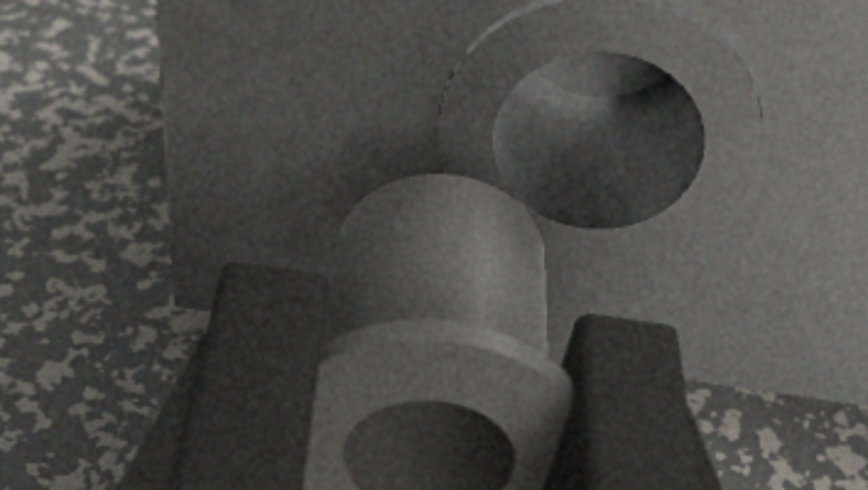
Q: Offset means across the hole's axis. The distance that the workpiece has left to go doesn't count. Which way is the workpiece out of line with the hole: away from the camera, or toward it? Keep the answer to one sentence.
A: It is out of line away from the camera.
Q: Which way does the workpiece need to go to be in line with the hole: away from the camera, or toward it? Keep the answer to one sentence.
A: It needs to go toward the camera.
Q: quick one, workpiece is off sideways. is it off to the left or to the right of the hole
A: to the left
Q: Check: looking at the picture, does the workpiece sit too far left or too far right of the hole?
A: Too far left
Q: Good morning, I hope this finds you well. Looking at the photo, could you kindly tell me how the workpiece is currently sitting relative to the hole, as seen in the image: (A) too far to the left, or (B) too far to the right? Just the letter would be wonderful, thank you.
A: A
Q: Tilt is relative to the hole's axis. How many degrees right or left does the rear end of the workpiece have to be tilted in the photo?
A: 4° left.
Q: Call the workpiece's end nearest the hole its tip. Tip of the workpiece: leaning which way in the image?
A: Left
